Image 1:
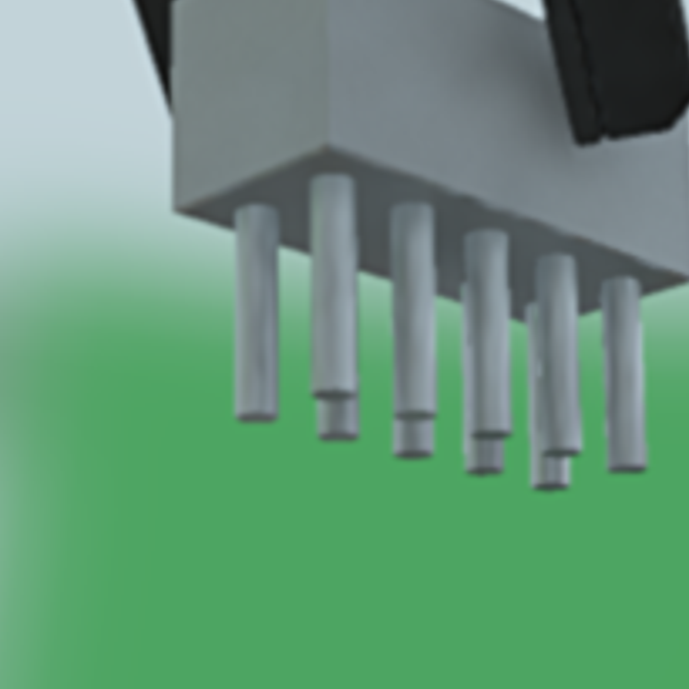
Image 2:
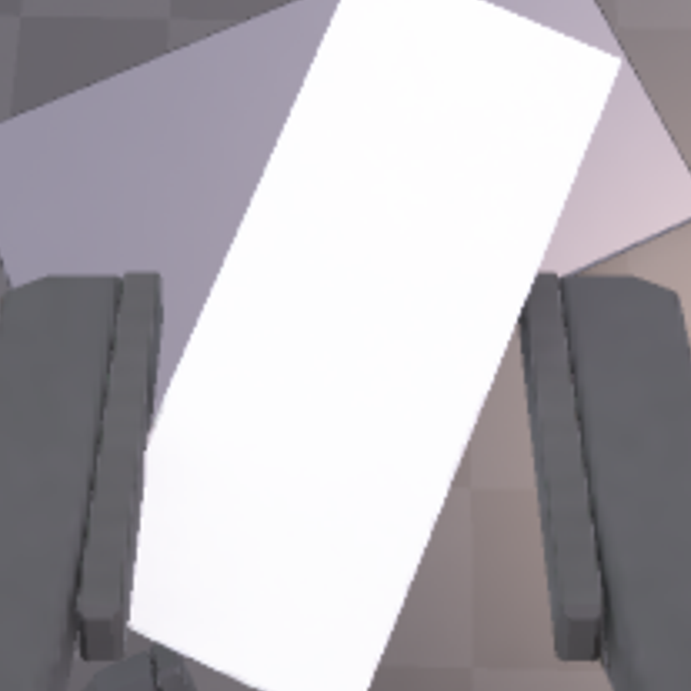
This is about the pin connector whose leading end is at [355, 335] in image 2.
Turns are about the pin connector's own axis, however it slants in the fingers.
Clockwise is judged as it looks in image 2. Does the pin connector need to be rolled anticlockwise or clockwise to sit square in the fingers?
anticlockwise
